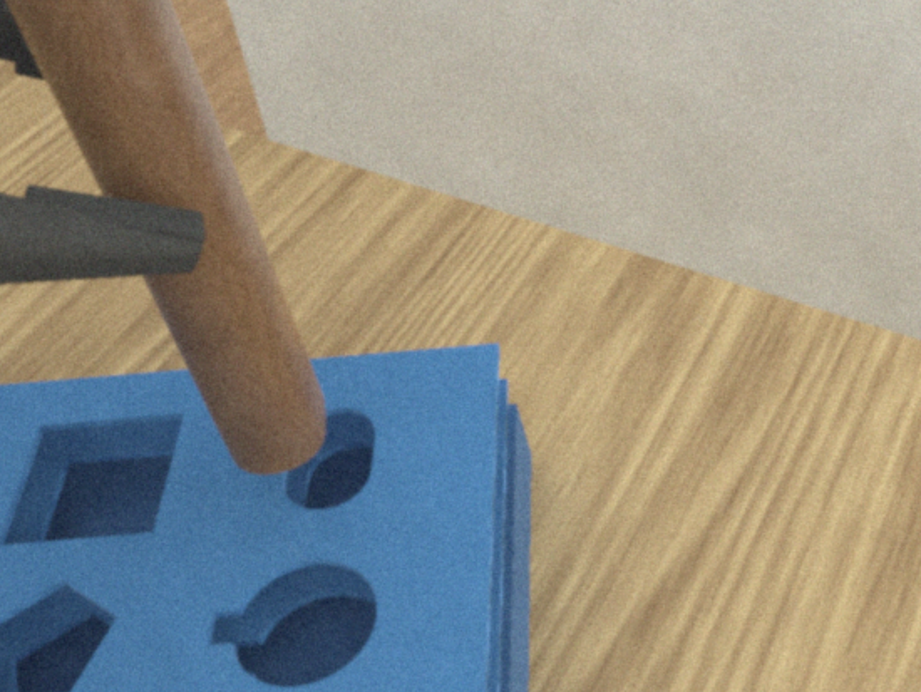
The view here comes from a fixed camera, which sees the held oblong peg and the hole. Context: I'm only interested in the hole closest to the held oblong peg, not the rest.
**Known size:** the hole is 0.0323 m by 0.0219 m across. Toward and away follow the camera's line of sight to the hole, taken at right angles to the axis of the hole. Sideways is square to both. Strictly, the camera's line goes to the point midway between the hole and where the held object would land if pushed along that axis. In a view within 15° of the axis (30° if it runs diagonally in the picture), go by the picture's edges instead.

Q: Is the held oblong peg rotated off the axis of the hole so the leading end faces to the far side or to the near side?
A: Near side
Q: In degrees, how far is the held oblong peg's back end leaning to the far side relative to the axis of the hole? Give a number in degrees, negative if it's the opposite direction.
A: 6
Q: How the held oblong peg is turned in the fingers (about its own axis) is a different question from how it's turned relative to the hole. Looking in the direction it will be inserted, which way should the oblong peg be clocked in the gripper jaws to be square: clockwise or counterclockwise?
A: Counterclockwise
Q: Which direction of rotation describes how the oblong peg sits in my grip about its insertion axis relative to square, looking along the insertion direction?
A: Clockwise
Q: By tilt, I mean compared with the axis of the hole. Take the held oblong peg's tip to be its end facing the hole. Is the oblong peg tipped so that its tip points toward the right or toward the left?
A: Its tip points toward the left.
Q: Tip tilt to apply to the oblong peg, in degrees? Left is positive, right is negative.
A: -3°
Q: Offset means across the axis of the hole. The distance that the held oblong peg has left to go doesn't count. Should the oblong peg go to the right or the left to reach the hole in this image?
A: The right
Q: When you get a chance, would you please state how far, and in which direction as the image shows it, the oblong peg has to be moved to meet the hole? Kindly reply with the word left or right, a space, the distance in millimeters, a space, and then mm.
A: right 7.4 mm
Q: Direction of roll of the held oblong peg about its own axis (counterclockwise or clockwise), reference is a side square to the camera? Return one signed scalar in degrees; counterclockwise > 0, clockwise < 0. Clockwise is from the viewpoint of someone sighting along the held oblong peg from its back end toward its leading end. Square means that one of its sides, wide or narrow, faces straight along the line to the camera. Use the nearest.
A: -16
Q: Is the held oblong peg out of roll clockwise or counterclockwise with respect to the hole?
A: Counterclockwise
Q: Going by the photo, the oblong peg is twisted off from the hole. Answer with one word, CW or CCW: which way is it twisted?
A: CCW
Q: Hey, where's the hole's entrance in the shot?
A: (329, 457)
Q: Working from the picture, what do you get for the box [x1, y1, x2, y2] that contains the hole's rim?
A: [282, 408, 375, 509]
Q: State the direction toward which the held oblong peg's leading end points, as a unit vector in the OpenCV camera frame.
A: [0.07, 0.69, 0.72]
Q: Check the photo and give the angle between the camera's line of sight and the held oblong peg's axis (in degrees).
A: 51 degrees
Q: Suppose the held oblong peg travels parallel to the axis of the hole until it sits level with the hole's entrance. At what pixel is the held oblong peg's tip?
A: (301, 470)
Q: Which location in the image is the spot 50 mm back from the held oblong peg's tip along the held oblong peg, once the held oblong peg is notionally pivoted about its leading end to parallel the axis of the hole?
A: (196, 265)
